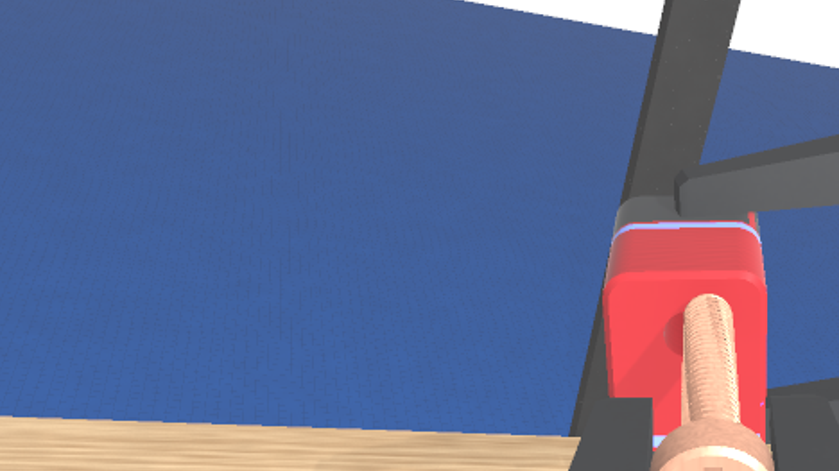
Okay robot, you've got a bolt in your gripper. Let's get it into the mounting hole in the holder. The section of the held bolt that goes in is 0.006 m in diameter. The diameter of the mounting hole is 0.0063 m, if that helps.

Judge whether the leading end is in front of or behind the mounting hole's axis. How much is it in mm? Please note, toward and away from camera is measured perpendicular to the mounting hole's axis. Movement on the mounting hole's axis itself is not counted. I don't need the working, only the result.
in front, 4 mm

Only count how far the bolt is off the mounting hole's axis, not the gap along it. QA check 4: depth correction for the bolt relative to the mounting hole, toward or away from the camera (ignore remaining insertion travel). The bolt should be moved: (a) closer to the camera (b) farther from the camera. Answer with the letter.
b

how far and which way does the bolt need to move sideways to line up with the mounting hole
2 mm left

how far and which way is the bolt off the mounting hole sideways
2 mm right

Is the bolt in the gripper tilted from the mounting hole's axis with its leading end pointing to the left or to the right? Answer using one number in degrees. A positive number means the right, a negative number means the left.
-0.2

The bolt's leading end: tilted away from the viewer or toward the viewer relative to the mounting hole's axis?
away

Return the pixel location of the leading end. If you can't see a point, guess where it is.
[708, 315]

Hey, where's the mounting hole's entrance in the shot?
[689, 334]

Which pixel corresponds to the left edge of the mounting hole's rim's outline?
[663, 334]

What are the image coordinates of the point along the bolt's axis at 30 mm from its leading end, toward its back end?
[711, 436]

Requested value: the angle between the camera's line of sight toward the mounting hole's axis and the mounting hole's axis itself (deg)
27.0 degrees

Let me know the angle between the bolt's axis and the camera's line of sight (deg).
23.0 degrees

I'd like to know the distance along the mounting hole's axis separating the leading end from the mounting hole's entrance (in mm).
2 mm

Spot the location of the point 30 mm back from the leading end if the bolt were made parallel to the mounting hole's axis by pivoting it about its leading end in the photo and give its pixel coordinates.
[710, 450]

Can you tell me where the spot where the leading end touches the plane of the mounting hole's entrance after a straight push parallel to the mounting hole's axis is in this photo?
[707, 307]
